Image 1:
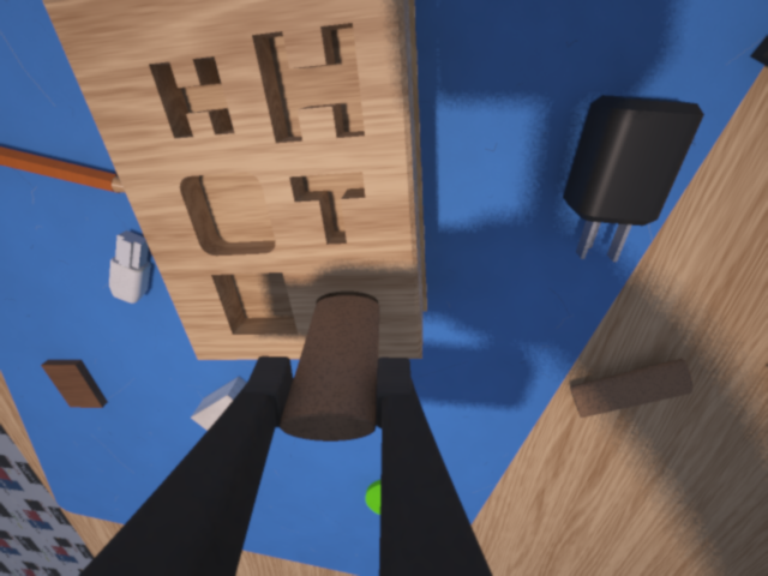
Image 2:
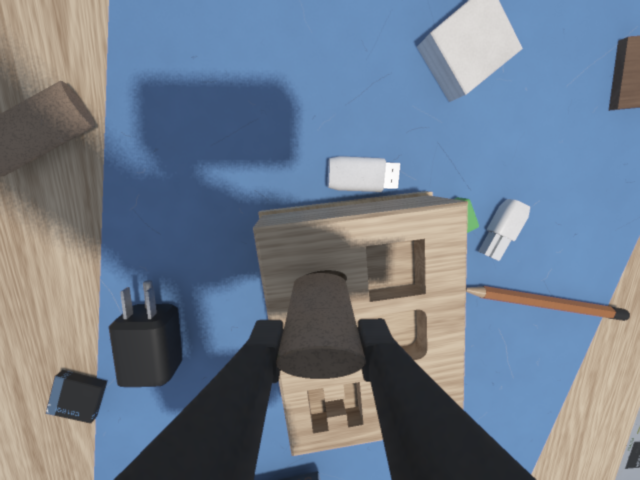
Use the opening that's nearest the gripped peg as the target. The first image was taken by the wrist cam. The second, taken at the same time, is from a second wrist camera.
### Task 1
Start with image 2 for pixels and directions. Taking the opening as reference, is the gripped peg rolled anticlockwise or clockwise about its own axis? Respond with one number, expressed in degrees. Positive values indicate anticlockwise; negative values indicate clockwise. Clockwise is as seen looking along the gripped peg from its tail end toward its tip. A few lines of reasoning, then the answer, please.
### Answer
Across its tip, its midline runs from x=295, y=283 to x=344, y=282
Matched to the opening, that would run from x=295, y=285 to x=344, y=280
So it's rolled about 6° clockwise
Final answer: -6
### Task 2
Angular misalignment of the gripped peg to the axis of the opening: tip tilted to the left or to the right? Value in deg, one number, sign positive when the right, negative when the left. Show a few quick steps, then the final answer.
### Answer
Tip at x=320, y=283
50 mm back along its center line: x=320, y=350
If it were straight, that would be at x=336, y=349
The difference has a component of 15.0 px to the left
At about 3.46 px/mm, that's 15.0 / 3.46 = 4.3 mm
Its tail end leans asin(4.3 / 50) = 5° that way, so its tip points to the right
Final answer: 5
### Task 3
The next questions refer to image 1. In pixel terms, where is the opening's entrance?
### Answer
x=346, y=303
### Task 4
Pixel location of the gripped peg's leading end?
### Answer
x=347, y=306
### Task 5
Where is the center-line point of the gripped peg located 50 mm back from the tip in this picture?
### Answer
x=330, y=410
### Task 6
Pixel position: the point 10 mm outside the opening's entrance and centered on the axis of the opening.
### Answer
x=341, y=318
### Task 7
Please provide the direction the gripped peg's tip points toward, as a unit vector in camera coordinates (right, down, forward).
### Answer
[0.01, -0.50, 0.86]
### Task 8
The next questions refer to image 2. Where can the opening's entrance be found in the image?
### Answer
x=321, y=281
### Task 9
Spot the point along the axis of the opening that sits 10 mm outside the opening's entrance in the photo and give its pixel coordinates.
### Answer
x=323, y=289
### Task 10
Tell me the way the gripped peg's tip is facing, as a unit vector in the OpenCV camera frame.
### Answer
[0.00, -0.24, 0.97]
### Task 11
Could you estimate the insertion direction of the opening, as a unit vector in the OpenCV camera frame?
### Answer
[-0.09, -0.23, 0.97]
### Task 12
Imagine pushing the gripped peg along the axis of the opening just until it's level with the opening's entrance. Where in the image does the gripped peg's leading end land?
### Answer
x=319, y=281
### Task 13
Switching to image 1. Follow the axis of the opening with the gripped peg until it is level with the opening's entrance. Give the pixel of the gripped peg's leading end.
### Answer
x=349, y=303
